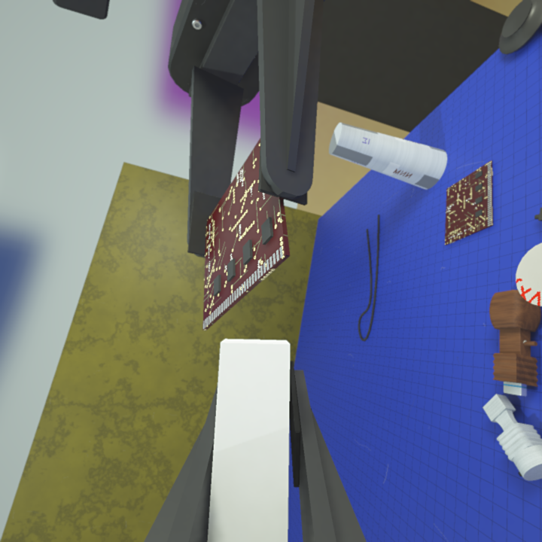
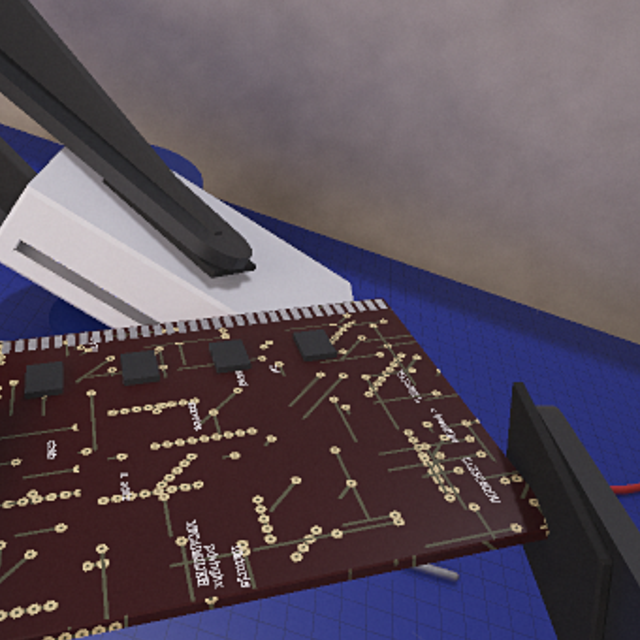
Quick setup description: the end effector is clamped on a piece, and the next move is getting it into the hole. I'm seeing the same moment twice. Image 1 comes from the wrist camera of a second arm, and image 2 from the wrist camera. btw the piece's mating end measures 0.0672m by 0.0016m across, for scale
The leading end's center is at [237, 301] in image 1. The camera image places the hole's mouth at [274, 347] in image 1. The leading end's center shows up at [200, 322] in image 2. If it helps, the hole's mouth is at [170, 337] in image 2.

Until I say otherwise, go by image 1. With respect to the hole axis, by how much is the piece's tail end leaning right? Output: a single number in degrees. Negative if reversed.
-5
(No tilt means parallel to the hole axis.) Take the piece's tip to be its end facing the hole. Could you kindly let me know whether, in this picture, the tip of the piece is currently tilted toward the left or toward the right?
The tip is tilted toward the right.
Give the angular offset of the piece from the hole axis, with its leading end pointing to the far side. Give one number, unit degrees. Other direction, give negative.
-14
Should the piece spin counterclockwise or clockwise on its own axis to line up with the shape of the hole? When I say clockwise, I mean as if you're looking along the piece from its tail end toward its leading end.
Clockwise
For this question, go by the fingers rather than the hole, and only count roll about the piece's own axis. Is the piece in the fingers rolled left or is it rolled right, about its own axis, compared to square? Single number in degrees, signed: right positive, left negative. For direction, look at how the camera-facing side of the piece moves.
0
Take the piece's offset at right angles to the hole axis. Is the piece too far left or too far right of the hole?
left
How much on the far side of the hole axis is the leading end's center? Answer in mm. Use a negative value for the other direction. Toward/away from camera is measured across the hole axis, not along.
+1.3
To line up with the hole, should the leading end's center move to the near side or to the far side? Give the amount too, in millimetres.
1.3 mm to the near side
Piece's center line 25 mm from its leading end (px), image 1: [236, 243]
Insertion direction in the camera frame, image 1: [-0.03, 0.96, -0.27]
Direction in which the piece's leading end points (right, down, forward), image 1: [0.07, 0.87, -0.49]
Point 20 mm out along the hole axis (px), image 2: [155, 394]
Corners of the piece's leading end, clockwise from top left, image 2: [2, 341], [376, 298], [375, 306], [2, 349]
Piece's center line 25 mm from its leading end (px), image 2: [228, 406]
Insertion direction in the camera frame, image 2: [-0.03, -0.24, 0.97]
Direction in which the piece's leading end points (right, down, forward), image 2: [-0.28, -0.27, 0.92]
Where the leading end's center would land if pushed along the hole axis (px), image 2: [208, 283]
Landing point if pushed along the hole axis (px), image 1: [235, 346]
